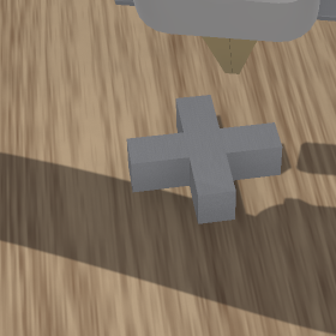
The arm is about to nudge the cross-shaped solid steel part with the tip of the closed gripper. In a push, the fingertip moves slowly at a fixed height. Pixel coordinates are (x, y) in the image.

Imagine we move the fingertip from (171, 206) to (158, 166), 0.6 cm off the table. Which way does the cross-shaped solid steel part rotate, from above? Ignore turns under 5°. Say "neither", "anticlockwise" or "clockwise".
clockwise

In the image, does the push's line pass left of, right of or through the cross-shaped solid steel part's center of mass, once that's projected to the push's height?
Left of it

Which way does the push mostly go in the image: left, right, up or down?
up
